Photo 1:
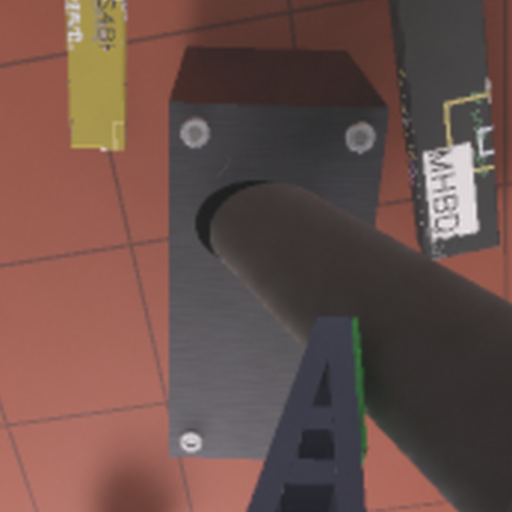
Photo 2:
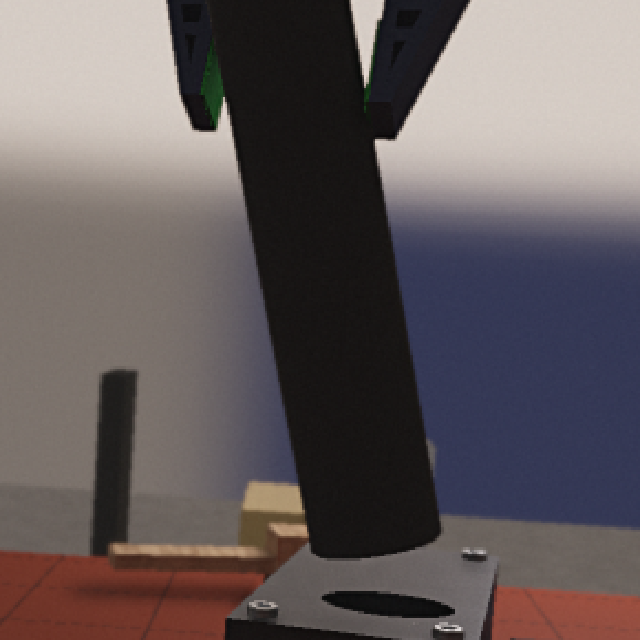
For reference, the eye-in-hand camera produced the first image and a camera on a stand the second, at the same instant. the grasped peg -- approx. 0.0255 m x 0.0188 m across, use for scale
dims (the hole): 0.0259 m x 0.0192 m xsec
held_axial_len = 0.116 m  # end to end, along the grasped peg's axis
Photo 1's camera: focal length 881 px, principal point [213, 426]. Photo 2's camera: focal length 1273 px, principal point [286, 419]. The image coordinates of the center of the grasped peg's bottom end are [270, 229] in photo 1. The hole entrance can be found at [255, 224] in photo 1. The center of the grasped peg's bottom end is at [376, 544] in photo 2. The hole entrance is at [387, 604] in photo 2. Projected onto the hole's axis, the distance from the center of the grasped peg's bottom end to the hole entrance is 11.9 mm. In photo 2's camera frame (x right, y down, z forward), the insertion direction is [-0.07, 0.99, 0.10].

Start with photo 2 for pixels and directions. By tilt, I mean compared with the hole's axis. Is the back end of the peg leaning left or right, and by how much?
Left, 14°
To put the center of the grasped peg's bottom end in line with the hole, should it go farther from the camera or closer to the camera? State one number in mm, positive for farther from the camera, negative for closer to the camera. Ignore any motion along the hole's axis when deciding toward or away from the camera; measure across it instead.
2.7
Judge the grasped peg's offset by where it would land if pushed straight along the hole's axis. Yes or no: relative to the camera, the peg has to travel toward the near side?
No
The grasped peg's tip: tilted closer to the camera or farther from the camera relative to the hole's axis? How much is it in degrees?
5° farther
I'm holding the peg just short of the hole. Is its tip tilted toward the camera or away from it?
Away from the camera.
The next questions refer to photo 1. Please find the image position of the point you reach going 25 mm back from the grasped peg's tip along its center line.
[309, 259]
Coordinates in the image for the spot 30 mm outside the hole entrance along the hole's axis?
[258, 276]
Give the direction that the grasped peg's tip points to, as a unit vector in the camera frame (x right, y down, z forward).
[-0.22, -0.41, 0.89]
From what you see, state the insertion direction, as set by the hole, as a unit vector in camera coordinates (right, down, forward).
[0.02, -0.51, 0.86]
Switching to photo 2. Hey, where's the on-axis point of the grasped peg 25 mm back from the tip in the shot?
[353, 416]
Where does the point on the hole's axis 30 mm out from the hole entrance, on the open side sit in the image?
[400, 450]
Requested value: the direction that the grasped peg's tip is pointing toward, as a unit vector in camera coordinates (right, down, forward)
[0.18, 0.97, 0.15]
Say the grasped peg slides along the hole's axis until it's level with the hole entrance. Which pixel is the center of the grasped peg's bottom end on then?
[372, 605]
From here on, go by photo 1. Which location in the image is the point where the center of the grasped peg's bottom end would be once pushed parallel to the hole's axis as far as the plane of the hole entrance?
[268, 211]
